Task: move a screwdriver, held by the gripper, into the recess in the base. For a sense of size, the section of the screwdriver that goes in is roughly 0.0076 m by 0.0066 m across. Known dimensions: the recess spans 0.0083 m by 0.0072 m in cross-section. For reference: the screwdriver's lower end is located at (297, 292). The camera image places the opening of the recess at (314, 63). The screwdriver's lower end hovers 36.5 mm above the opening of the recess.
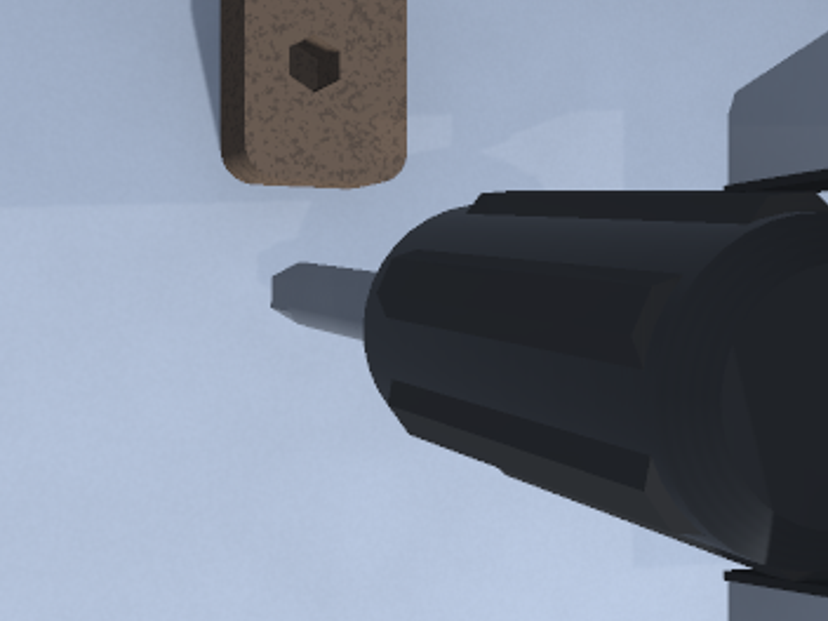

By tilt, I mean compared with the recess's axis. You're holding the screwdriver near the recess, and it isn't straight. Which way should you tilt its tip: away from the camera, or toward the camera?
toward

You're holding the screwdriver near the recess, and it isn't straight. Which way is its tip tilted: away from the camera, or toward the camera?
away

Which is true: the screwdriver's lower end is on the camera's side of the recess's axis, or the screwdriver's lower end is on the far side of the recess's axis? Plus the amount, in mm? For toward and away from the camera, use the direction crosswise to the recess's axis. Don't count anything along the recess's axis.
camera's side, 24.3 mm

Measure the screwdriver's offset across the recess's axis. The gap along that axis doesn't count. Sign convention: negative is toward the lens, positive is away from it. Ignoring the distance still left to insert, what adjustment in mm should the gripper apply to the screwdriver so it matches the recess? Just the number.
24.3

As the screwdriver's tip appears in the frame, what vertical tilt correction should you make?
Tip tilted down

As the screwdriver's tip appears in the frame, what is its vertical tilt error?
Tip tilted up
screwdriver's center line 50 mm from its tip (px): (416, 315)
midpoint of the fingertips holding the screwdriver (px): (750, 382)
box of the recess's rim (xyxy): [289, 35, 339, 91]
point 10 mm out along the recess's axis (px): (339, 53)
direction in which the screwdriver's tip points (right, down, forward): [-0.47, -0.06, 0.88]
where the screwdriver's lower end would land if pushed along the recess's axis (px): (207, 302)
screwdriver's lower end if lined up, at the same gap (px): (414, 25)
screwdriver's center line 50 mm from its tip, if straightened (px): (463, 274)
